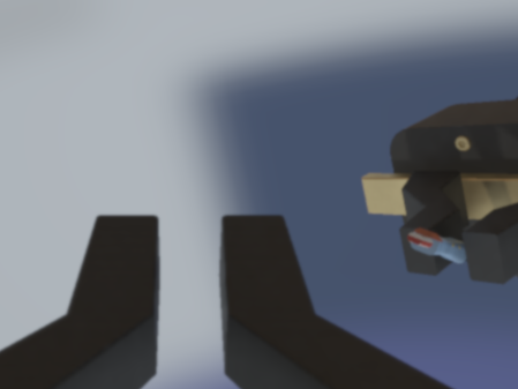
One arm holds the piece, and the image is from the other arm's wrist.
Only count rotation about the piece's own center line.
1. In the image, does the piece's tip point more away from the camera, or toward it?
Toward
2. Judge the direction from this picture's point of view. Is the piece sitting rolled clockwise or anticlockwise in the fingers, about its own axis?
Clockwise
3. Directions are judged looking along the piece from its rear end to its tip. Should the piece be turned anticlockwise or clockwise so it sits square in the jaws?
Clockwise
